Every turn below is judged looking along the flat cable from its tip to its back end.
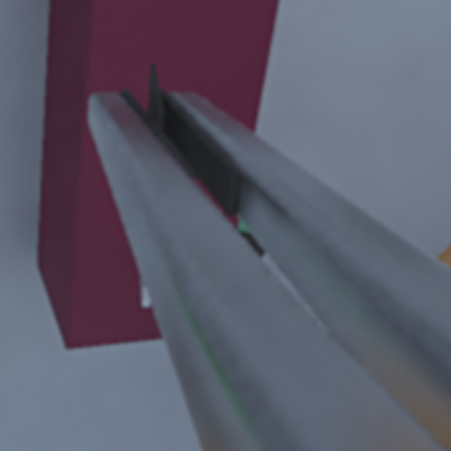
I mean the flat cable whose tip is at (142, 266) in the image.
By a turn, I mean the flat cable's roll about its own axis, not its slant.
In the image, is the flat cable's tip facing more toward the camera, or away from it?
Away

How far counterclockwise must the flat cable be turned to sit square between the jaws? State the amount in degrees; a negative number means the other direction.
-16
